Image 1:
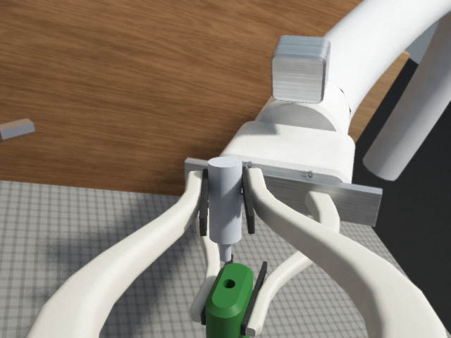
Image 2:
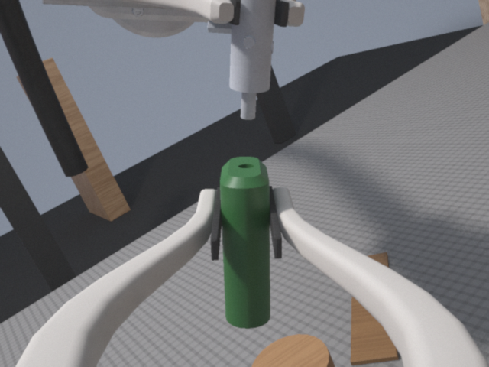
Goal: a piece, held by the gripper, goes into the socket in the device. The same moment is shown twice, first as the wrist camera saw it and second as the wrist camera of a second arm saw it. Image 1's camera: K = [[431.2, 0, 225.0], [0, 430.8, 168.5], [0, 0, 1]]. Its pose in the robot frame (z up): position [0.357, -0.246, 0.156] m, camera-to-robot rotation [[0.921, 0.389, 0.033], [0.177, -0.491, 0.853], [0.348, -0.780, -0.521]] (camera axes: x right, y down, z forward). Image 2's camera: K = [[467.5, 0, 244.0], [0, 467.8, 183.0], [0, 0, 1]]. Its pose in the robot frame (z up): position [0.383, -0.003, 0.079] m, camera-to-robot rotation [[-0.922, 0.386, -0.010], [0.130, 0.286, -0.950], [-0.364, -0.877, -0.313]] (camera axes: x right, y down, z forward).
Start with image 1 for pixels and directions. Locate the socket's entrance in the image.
[228, 283]
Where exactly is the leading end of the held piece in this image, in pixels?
[225, 258]
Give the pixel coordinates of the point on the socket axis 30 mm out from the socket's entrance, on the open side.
[230, 217]
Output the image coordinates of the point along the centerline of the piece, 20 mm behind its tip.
[225, 206]
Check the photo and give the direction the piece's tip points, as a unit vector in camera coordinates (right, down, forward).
[0.00, 0.94, 0.33]
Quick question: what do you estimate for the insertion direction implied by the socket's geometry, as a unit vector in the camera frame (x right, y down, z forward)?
[-0.01, 0.87, 0.50]
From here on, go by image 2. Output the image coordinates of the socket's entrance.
[246, 166]
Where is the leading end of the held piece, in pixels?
[247, 117]
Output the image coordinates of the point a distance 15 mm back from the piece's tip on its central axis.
[250, 64]
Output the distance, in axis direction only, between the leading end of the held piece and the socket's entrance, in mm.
13.6
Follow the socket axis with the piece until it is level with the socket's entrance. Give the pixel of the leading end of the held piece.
[248, 164]
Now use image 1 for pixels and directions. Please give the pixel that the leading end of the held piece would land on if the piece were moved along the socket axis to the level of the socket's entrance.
[225, 287]
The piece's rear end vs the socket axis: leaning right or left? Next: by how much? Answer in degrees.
0.9 degrees left
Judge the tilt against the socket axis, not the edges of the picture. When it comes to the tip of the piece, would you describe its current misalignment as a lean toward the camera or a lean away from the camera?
Toward
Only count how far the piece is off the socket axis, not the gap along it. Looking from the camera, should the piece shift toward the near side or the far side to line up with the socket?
Far side
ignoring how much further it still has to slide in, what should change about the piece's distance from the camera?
make it farther
